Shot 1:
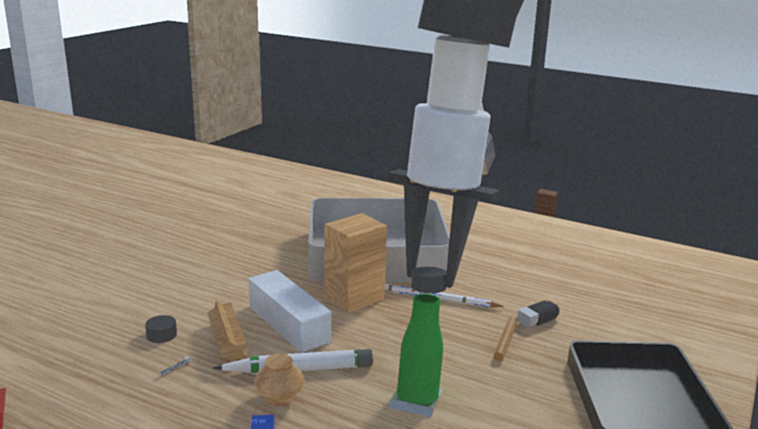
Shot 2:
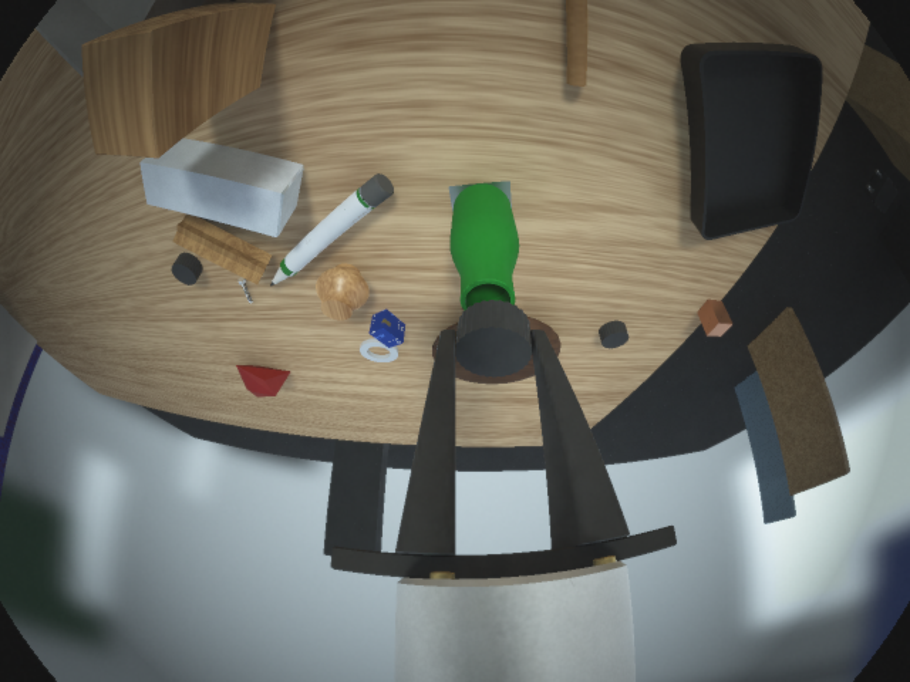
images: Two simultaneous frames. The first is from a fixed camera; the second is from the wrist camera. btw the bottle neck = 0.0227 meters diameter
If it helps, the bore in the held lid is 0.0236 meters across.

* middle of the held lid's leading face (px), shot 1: [428, 287]
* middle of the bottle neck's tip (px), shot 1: [427, 298]
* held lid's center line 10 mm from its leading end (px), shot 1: [429, 276]
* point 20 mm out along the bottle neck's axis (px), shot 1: [429, 275]
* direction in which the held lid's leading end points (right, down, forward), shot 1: [-0.03, 0.98, 0.22]
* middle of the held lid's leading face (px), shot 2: [493, 327]
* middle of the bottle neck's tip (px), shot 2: [487, 301]
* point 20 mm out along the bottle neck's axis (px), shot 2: [489, 337]
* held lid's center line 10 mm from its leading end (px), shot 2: [493, 346]
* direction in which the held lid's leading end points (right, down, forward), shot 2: [0.10, -0.74, 0.67]
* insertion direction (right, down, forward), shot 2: [0.04, -0.74, 0.67]
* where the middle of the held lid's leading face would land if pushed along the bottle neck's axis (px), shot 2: [492, 309]
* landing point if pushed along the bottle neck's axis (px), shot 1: [427, 300]
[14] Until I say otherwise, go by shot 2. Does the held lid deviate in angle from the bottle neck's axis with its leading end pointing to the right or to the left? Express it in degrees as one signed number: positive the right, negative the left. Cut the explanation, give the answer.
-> +3
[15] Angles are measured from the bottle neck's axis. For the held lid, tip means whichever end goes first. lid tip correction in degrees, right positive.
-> -3
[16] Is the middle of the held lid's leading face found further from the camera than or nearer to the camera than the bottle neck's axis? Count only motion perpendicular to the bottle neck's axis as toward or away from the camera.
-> further
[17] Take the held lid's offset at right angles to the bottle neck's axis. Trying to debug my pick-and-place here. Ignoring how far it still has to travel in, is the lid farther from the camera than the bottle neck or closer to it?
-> Farther
